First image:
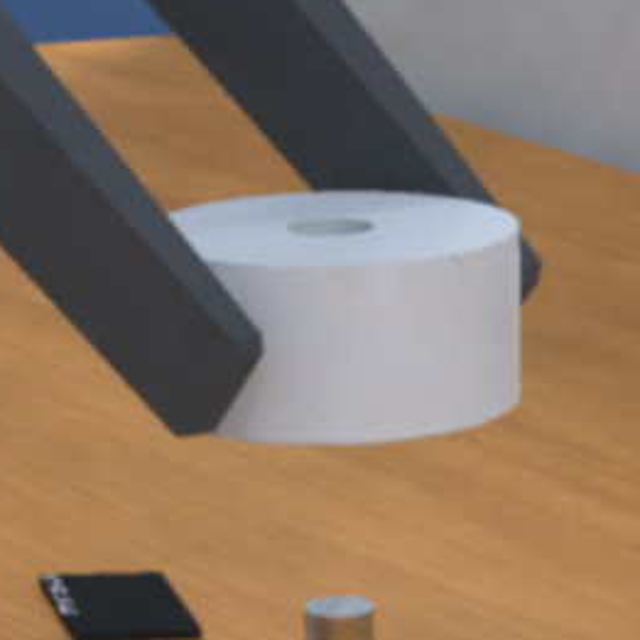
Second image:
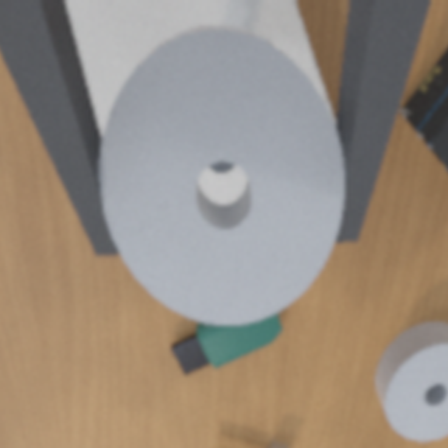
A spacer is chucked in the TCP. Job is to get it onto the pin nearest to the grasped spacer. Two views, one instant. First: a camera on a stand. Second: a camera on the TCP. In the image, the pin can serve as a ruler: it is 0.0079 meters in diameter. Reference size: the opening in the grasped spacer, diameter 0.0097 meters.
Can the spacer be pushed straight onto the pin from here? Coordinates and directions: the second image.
Yes. It's lined up and straight, so slide it straight on.

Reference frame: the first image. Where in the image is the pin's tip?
(339, 606)

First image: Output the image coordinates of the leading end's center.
(334, 398)

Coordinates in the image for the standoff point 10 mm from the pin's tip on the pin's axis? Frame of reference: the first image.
(337, 522)

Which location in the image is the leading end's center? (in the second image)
(222, 174)

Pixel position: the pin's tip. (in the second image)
(220, 151)

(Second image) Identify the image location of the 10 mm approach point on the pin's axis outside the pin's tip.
(221, 160)

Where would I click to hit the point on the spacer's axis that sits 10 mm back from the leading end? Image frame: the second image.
(223, 184)

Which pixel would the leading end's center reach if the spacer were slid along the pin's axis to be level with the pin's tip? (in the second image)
(220, 151)

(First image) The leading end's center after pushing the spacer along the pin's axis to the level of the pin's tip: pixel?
(339, 606)

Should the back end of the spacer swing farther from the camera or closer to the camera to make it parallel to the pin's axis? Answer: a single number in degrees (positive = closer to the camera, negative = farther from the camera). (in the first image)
0
